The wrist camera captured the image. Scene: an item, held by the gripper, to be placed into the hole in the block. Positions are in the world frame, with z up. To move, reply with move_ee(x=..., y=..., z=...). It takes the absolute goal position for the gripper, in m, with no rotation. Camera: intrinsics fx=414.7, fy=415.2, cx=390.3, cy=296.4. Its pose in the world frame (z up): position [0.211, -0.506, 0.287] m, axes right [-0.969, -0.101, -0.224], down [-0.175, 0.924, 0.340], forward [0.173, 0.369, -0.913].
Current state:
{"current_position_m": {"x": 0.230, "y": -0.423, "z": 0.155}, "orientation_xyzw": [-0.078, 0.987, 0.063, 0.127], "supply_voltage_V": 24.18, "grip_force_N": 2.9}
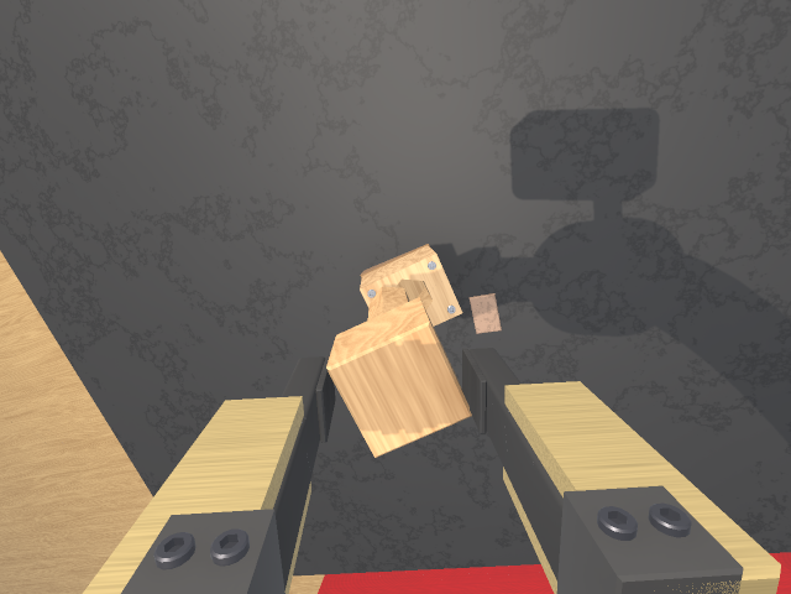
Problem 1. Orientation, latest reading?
[-0.078, 0.987, 0.063, 0.127]
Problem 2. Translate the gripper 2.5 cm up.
move_ee(x=0.230, y=-0.423, z=0.180)
